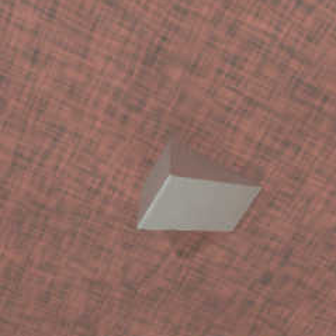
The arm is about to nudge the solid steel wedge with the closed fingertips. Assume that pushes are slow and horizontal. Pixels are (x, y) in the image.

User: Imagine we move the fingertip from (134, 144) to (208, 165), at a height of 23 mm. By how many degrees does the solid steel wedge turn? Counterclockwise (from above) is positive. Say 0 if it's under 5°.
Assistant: -47

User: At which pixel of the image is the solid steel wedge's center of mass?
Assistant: (189, 191)

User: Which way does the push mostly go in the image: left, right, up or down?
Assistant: right
